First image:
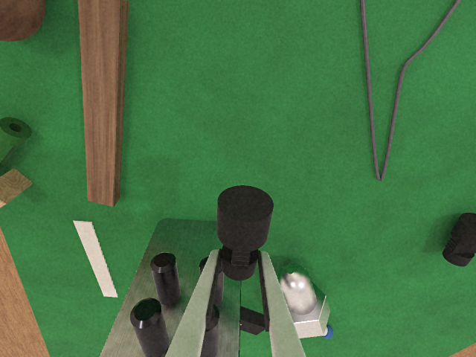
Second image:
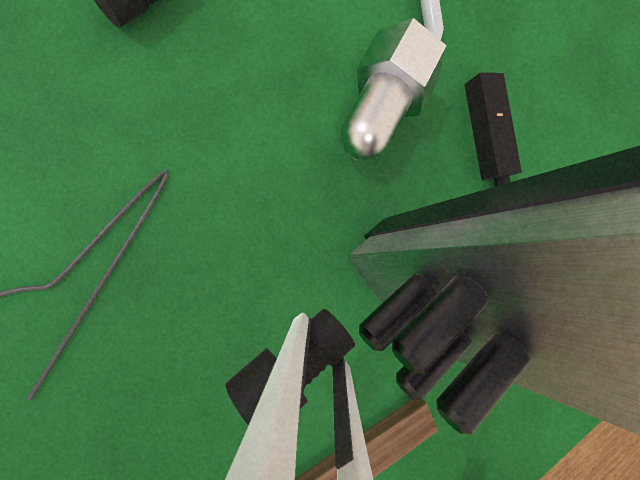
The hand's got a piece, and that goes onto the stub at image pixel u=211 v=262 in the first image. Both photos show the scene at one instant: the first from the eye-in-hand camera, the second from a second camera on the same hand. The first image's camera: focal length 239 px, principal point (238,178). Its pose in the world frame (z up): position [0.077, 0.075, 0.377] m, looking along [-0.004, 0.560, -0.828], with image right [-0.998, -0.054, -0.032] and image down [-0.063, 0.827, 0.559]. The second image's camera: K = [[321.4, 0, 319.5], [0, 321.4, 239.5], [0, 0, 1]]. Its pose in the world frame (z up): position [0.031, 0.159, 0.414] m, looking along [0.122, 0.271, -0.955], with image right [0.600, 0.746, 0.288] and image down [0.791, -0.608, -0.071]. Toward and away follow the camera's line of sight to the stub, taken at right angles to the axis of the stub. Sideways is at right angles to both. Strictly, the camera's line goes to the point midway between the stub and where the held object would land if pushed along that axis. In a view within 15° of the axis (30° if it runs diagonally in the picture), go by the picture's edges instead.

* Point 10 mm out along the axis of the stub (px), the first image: (211,250)

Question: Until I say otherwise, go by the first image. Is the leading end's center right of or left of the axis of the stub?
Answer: Right

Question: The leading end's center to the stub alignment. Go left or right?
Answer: Left
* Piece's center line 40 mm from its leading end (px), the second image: (248,408)
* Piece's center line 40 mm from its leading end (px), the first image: (245,203)
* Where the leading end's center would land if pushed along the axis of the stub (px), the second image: (350,315)

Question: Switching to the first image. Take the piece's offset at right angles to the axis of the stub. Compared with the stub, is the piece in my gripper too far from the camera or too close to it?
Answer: It's too close to the camera.

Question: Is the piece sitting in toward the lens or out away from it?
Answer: in
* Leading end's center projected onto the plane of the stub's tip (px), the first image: (237,272)
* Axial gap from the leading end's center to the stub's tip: 6 mm
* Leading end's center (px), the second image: (339,326)
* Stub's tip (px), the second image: (367,341)
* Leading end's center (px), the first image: (238,265)
